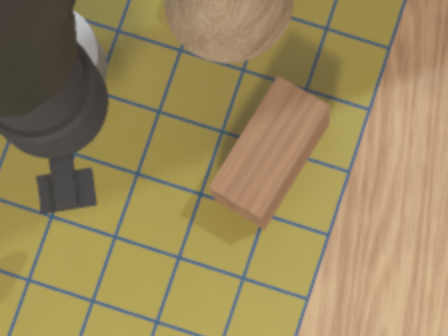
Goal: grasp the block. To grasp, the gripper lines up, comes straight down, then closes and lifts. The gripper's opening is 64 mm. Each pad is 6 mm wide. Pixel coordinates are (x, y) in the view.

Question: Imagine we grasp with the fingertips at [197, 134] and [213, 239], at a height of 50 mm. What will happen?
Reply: The fingers miss it, and close on air.
